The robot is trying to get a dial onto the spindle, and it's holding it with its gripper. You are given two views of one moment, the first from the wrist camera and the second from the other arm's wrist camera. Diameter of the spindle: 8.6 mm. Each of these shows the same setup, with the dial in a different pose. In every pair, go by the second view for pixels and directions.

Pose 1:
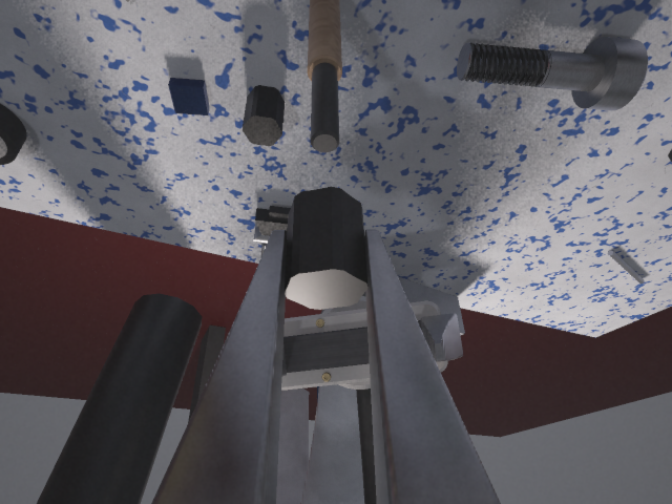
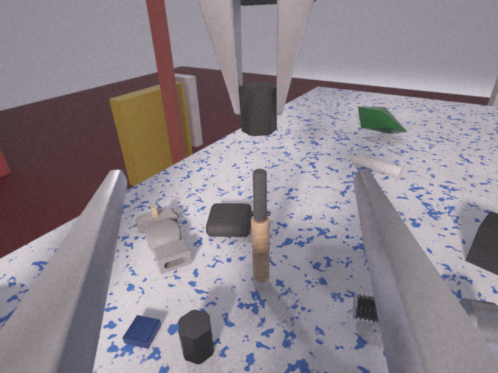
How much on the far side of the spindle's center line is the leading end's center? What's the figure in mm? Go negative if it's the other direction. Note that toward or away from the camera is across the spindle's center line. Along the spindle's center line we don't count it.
0
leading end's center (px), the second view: x=259, y=130
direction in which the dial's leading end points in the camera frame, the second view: [0.02, 0.86, 0.50]

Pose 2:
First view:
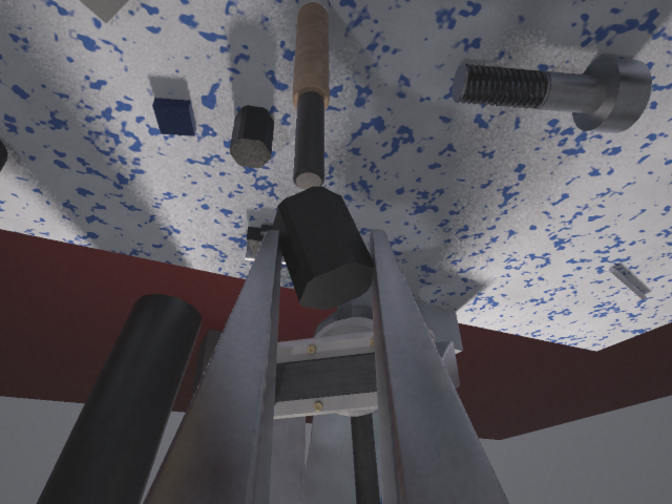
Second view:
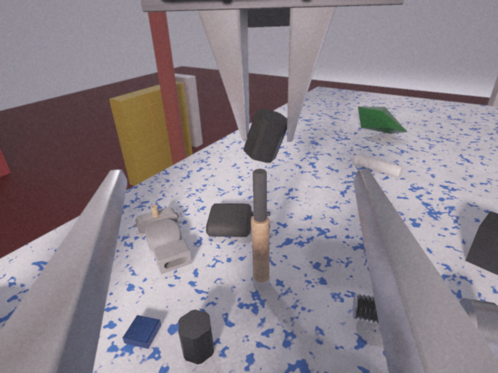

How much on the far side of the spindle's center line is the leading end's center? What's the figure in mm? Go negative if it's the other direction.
0
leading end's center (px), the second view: x=259, y=154
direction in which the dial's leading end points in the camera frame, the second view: [-0.29, 0.80, 0.53]
